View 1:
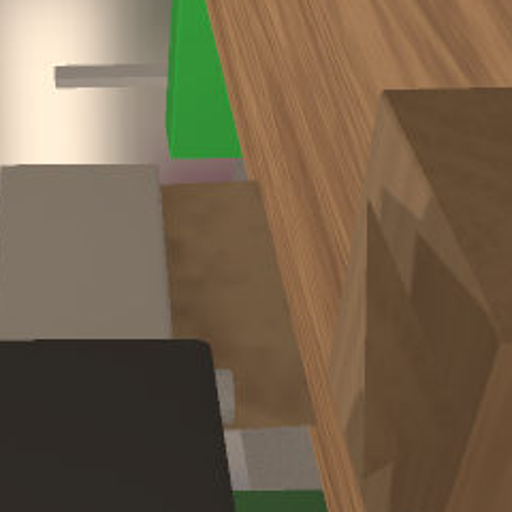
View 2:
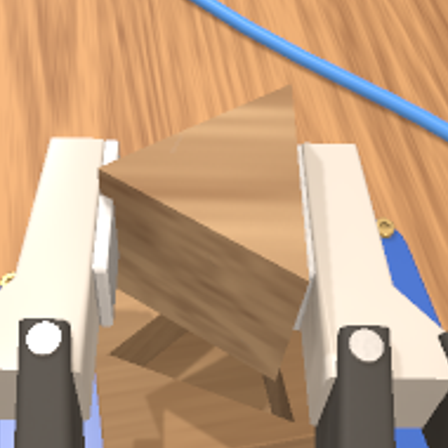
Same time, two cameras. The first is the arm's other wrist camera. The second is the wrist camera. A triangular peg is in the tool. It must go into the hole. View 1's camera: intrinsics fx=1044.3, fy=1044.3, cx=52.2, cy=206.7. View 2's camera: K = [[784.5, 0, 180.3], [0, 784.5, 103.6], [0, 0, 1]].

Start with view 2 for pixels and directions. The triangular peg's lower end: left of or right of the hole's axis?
left

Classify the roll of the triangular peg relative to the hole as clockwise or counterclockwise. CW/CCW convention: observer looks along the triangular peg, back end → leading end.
clockwise

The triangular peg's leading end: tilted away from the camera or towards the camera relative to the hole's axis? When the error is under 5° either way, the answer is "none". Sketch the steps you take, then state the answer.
Leading end at x=216, y=287
30 mm back along its center line: x=227, y=206
If it were straight, that would be at x=226, y=200
The difference has a component of 6.1 px towards the camera
At about 5.17 px/mm, that's 6.1 / 5.17 = 1.2 mm
Its back end leans asin(1.2 / 30) = 2° that way, so its leading end points away from the camera
=> none

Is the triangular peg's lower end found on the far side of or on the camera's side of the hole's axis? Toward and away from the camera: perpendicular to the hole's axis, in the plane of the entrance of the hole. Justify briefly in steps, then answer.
View 2: leading end at x=216, y=287, hole at x=216, y=336
View 1: leading end at x=273, y=340, hole at x=391, y=362
Let g be the gap along the axis, d the offset away from view 2's camera, and s the offset to the right in view 2
s ≈ -1.1 mm
In view 2 it looks 9.0 mm out along the axis: 0.41 g + 0.91 d + 0.01 s = 9.0
In view 1 it looks 13.8 mm out along the axis: 0.96 g + 0.13 d - 0.26 s = 13.8
Solving: g = 13.6 mm, d = 3.8 mm
=> far side

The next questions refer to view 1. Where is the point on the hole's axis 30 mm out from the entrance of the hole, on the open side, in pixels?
x=142, y=367

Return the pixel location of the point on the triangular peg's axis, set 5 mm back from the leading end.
x=232, y=342

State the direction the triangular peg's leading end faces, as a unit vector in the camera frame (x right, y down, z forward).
[1.00, -0.05, 0.02]

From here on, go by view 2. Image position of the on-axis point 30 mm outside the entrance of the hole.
x=225, y=263

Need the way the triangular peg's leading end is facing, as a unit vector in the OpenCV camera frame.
[-0.02, 0.62, 0.79]

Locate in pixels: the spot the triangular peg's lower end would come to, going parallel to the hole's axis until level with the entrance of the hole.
x=213, y=318

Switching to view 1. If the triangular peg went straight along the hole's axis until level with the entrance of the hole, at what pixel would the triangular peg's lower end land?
x=383, y=338
